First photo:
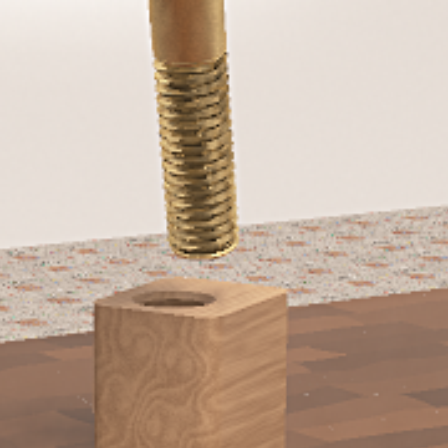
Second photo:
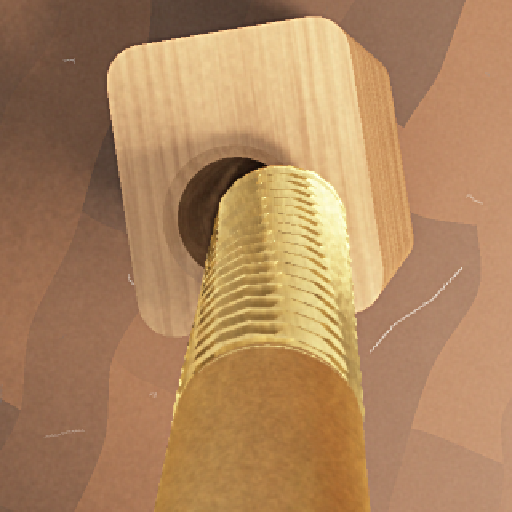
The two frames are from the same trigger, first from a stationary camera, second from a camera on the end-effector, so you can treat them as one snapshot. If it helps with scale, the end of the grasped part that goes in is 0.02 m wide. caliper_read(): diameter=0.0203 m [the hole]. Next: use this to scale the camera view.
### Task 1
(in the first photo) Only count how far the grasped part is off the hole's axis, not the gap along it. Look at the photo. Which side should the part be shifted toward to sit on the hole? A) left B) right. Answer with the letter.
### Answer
A
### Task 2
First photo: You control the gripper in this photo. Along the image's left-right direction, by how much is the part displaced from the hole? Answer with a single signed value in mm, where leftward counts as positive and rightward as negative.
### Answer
-9 mm
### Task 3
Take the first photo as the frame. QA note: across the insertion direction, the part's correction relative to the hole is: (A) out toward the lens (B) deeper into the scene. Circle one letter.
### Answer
B
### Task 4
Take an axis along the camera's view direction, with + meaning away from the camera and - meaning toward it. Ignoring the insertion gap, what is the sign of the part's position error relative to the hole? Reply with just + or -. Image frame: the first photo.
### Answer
-
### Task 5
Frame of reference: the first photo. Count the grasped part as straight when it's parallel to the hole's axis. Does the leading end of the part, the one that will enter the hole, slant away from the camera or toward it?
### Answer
away
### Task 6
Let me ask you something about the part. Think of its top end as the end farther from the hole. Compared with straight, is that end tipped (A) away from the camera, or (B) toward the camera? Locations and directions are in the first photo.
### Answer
B
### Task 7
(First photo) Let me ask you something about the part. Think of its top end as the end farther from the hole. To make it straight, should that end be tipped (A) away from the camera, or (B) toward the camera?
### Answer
A
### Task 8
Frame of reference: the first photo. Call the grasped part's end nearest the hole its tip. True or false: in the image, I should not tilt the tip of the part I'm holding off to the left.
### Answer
False
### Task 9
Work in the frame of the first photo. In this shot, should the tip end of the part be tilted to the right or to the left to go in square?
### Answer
It should be tilted to the left.
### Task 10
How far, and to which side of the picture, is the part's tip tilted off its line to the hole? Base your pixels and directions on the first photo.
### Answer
4° to the right
